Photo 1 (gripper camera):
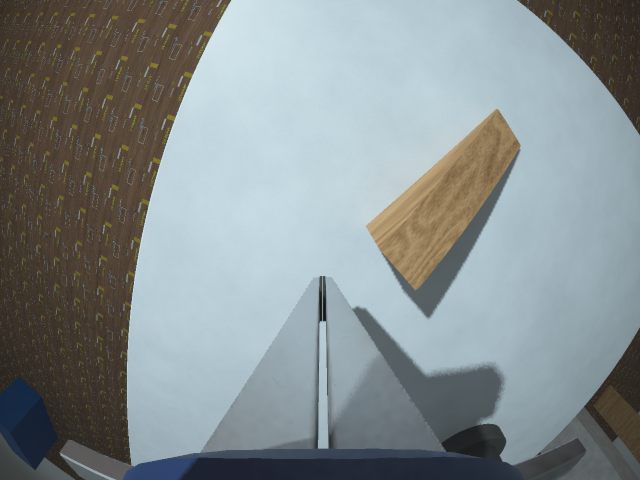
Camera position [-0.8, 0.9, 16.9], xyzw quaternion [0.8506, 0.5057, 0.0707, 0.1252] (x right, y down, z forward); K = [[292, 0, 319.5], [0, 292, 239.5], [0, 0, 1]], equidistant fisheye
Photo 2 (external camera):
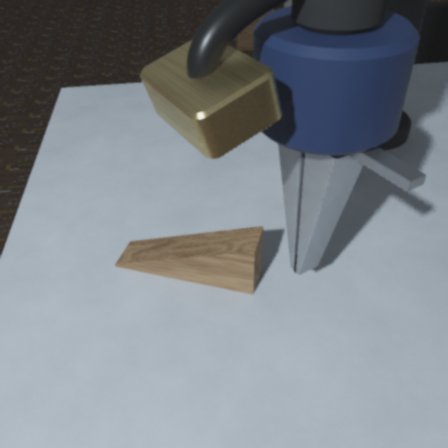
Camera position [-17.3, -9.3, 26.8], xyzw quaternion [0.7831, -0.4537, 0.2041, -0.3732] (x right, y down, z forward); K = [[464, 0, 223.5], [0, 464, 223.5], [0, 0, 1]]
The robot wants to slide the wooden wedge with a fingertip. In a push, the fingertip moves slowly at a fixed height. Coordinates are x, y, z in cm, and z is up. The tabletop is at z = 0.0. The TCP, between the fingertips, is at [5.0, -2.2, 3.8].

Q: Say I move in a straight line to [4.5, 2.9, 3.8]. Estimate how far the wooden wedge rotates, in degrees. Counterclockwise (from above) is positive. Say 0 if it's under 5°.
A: 0
